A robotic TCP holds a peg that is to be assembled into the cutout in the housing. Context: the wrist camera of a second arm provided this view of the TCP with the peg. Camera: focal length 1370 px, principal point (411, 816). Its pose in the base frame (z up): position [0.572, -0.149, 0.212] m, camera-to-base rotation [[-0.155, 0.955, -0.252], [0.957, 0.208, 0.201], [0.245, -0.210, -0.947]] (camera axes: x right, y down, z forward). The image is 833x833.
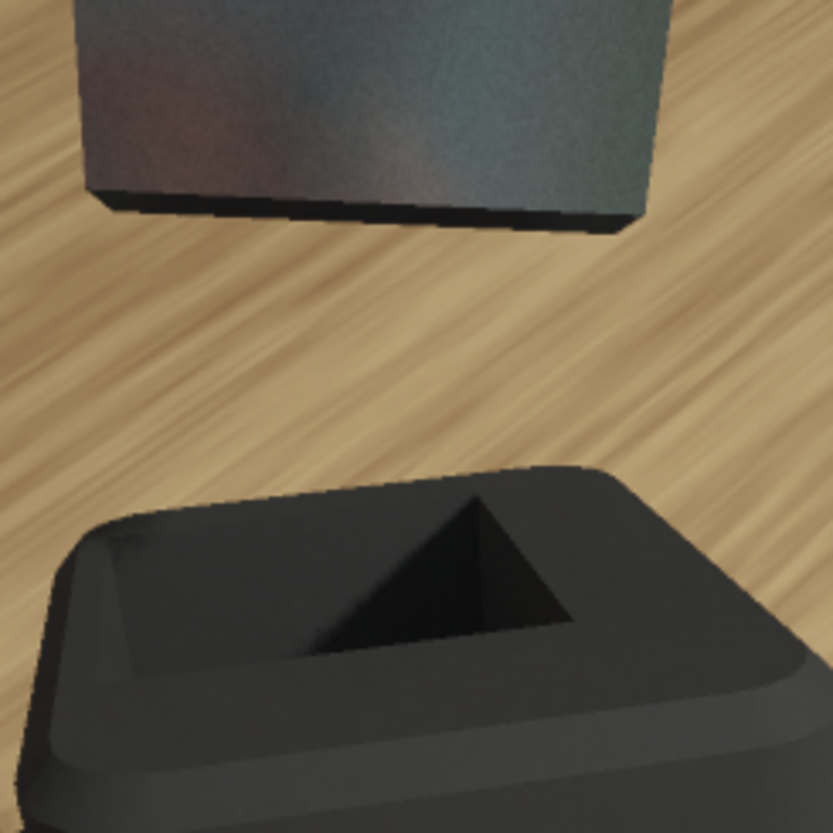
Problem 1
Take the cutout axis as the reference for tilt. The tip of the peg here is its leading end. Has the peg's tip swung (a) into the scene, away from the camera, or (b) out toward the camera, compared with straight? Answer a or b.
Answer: a

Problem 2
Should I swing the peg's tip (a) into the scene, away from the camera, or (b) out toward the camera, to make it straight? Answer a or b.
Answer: b

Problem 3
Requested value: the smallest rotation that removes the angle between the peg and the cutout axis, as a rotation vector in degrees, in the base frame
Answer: [5, -2, 5]

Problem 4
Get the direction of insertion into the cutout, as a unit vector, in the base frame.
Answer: [0.70, 0.35, -0.63]

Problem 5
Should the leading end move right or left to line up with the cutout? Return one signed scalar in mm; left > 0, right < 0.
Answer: +5.5

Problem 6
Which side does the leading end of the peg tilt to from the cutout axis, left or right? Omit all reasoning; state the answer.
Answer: left

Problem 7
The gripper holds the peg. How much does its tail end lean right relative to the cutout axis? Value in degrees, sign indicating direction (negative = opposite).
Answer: +7.0

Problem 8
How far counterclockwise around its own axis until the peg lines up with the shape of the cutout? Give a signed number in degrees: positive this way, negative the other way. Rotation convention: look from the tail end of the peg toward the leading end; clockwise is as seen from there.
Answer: +5.6
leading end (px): (359, 191)
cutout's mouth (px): (313, 574)
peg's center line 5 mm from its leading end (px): (361, 101)
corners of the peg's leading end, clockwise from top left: (158, 157), (541, 175), (615, 235), (112, 212)
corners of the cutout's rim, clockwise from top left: (107, 538), (476, 493), (574, 621), (93, 684)
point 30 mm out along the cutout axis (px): (260, 99)
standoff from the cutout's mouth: 24.5 mm
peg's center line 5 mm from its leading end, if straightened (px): (351, 101)
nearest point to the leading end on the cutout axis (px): (271, 198)
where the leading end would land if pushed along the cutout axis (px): (390, 568)
